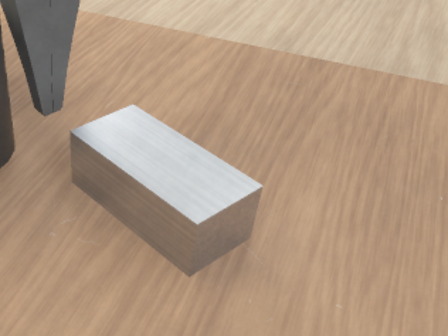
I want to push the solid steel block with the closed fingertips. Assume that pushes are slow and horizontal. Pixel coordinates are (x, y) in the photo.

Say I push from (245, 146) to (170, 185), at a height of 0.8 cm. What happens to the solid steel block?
It slides along with almost no turn.

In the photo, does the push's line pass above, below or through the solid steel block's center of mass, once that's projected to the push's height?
Through it
